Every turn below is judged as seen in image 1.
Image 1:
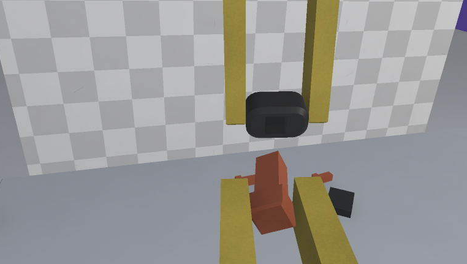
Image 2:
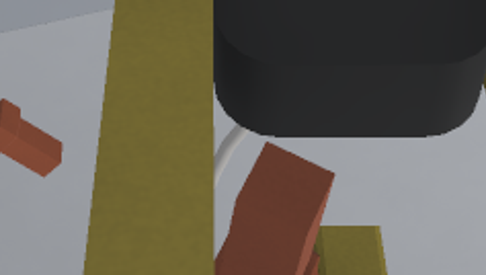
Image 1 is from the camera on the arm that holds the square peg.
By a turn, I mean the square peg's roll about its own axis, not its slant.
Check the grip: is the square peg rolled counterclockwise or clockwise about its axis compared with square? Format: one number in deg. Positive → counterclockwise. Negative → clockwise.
25.8
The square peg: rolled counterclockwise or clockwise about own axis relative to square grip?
Counterclockwise
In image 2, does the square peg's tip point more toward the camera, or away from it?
Toward
